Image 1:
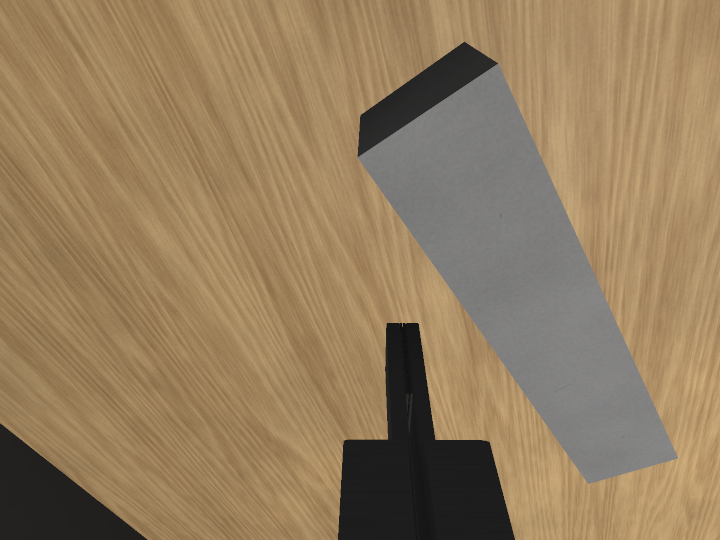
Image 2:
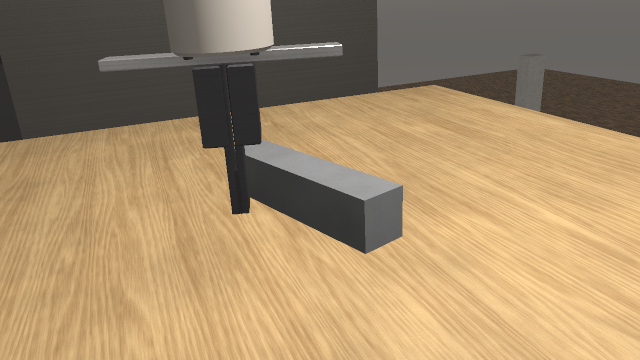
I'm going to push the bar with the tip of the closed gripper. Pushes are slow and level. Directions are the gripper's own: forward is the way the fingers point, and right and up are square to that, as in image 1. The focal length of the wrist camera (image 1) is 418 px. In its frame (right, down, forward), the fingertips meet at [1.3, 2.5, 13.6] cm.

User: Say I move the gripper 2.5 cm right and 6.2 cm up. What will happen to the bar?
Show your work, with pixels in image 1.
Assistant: The push goes from [401, 347] to [517, 162].
In image 1, it goes mostly up.
The center of mass is at [538, 307]. Projected to the push's height, it's at [536, 302].
The push's line passes left of the center of mass.
Pushing up, left of the center of mass, turns it clockwise.
Answer: It slides, and turns clockwise by about 25° (seen from above).
